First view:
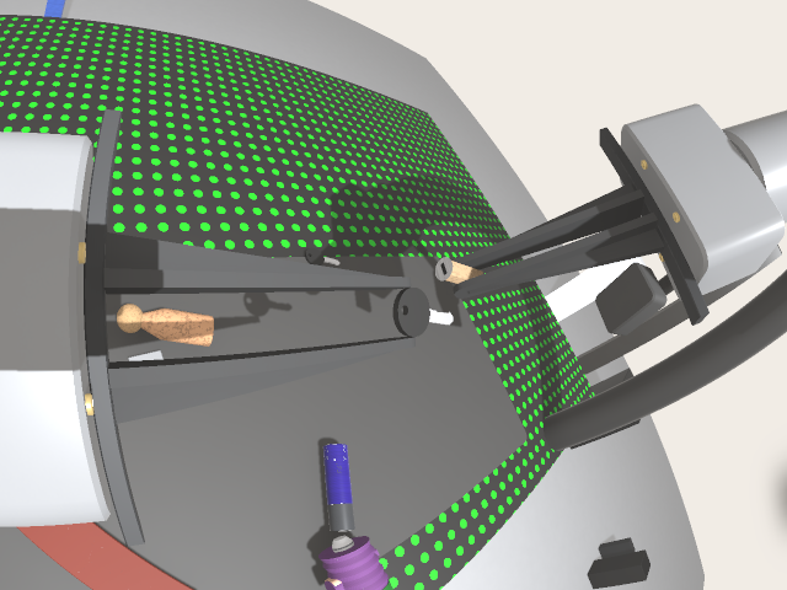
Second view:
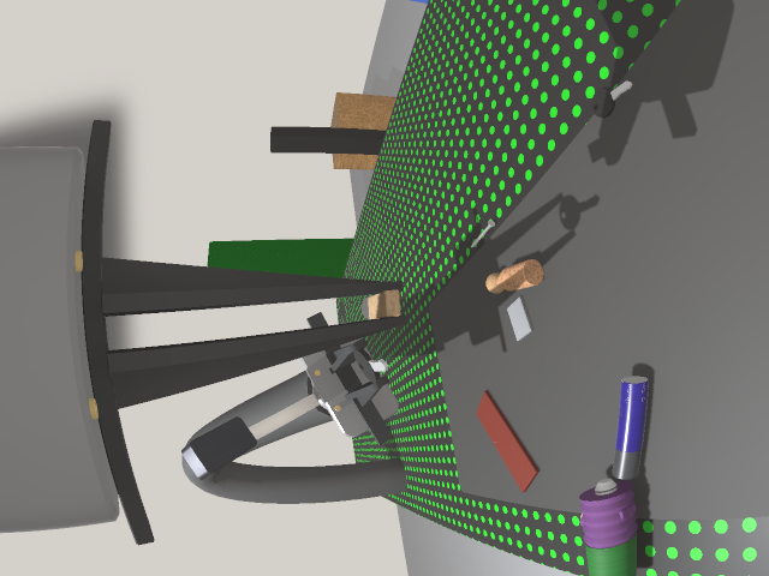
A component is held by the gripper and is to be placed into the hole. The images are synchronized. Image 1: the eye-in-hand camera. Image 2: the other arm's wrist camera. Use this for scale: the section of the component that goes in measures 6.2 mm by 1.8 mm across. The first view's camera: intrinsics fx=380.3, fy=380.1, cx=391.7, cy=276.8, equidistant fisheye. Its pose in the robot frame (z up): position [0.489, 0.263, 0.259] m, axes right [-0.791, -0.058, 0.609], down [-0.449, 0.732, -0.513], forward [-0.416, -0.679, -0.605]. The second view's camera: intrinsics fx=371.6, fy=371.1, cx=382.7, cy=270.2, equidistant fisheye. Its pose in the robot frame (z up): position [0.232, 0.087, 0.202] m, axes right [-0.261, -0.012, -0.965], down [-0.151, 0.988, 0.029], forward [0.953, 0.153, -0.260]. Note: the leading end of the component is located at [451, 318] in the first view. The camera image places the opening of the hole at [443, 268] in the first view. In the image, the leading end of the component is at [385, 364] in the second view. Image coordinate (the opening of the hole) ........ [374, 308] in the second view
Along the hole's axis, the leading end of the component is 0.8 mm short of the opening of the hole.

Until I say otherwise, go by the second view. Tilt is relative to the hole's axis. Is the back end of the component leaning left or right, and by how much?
Left, 6°

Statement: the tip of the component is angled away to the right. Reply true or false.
true

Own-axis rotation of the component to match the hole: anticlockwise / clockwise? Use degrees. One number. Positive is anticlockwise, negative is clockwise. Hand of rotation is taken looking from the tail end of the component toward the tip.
26

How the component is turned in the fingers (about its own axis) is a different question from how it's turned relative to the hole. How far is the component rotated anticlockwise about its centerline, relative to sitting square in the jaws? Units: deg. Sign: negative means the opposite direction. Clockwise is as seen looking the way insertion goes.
-2

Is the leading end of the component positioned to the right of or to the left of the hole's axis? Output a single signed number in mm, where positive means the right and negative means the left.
5.5

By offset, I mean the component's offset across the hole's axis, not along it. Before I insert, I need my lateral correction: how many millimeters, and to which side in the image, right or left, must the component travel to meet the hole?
5.5 mm, left

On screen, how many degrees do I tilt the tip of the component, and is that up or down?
5°, down

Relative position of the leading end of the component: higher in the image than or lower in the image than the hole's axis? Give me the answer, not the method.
lower

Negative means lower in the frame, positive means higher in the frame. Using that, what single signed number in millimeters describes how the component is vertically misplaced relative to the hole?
-26.2 mm
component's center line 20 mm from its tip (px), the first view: [425, 314]
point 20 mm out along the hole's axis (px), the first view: [414, 259]
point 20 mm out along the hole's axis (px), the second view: [365, 310]
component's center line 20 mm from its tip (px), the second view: [371, 365]
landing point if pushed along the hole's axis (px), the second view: [386, 365]
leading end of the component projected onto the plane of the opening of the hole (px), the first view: [452, 319]

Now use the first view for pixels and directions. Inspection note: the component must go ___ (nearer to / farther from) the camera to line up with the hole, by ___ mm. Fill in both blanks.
Farther from, 14.3 mm

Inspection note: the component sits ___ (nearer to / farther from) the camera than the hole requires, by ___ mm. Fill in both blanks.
Nearer to, 14.3 mm
